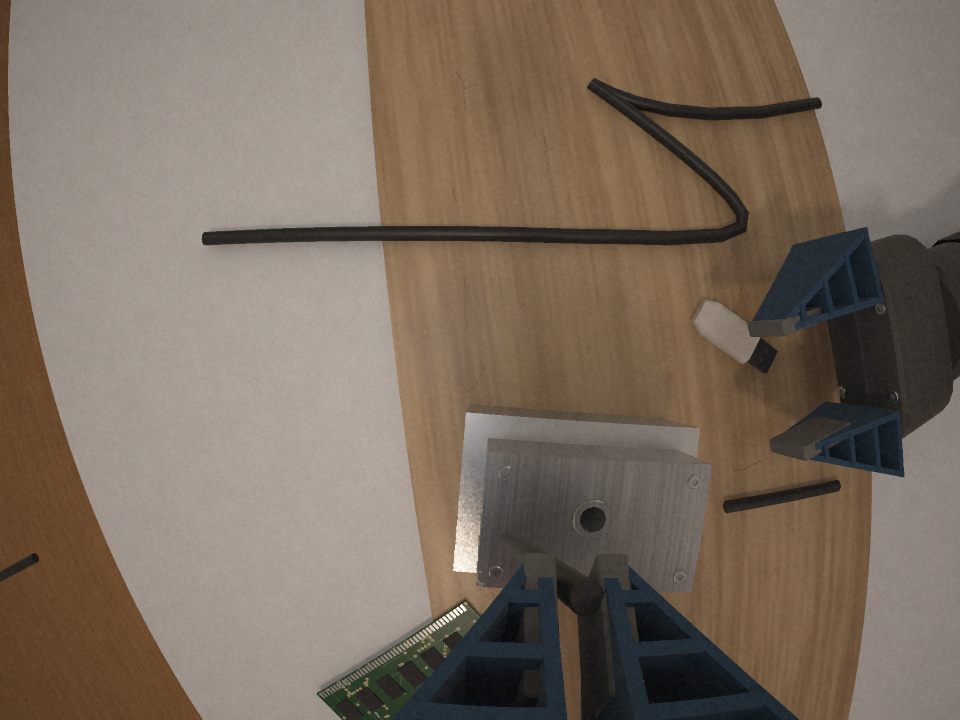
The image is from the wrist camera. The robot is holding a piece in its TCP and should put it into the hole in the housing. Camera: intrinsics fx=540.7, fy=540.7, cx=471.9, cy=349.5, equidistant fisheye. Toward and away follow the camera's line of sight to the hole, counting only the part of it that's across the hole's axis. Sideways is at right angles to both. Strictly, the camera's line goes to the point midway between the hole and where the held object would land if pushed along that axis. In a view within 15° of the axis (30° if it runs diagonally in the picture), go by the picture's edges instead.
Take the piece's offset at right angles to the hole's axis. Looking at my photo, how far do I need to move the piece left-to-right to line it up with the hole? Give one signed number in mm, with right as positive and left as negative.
+24.0 mm
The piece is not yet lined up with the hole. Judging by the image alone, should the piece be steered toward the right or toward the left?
Toward the right
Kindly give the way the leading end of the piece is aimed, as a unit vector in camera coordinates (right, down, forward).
[-0.12, 0.20, 0.97]
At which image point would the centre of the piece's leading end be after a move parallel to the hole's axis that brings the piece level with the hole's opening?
(508, 530)
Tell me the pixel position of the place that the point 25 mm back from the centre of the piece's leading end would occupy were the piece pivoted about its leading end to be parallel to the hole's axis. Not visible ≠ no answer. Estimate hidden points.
(514, 573)
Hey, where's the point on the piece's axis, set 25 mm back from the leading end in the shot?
(530, 556)
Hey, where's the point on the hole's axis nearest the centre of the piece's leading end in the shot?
(599, 528)
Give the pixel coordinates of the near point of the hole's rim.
(588, 508)
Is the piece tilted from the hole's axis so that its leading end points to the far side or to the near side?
far side
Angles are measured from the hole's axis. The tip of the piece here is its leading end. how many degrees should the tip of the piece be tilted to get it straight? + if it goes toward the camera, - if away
+6°
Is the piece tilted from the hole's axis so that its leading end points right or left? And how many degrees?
11° left
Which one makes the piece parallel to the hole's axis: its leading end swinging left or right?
right
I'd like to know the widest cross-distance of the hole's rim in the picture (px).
27
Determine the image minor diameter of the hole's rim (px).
24
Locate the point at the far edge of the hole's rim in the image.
(597, 531)
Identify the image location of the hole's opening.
(593, 519)
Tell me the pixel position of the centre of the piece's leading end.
(509, 540)
